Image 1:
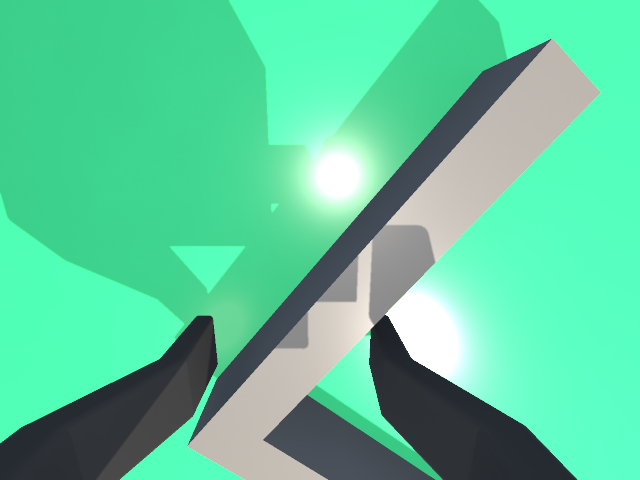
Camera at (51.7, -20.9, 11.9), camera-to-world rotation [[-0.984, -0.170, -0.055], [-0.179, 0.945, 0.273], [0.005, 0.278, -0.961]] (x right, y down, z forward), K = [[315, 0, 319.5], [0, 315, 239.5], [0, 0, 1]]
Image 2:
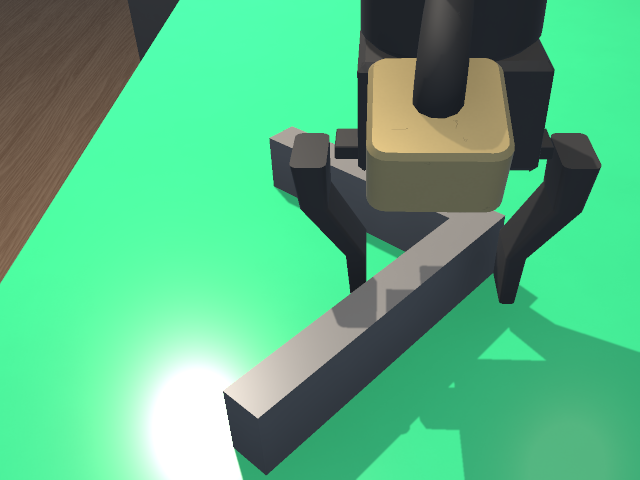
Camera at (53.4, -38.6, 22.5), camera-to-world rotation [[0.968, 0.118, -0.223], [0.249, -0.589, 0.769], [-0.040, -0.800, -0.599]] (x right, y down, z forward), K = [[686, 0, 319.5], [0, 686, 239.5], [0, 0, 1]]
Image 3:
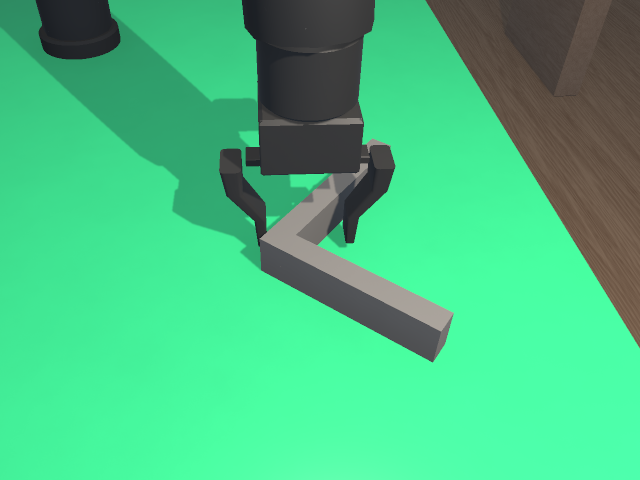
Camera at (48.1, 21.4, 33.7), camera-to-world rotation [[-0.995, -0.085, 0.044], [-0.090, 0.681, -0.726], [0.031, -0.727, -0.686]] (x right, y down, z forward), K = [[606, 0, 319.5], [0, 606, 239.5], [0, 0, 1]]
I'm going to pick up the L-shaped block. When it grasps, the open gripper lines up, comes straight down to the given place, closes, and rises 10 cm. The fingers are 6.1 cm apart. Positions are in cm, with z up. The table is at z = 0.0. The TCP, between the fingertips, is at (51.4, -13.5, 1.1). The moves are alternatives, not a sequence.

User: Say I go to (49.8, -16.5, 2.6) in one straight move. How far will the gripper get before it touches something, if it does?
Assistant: All the way

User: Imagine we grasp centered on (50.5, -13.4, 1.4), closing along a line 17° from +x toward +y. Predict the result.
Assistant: A finger hits the L-shaped block on the way in.

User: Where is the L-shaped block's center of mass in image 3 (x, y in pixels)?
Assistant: (342, 240)

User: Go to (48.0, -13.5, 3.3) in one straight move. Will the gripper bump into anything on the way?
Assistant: Yes

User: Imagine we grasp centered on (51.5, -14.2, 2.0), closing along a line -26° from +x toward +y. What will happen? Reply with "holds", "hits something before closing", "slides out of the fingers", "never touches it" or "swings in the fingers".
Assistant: holds

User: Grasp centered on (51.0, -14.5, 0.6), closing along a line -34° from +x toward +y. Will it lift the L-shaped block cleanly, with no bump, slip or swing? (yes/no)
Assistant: yes
